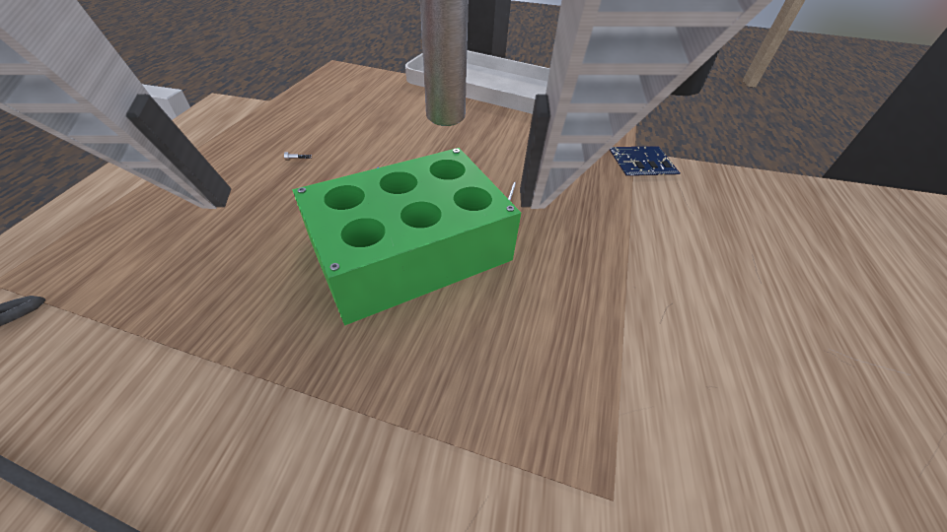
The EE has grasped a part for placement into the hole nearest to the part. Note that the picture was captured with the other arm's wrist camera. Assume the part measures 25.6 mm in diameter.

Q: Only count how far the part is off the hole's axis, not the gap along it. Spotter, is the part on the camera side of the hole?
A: Yes

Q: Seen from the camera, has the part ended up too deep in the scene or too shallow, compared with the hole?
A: Too shallow

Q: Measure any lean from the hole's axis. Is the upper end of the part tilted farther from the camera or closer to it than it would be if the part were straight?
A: closer

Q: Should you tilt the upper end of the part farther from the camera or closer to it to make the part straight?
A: farther

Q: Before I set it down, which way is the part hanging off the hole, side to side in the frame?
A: Left
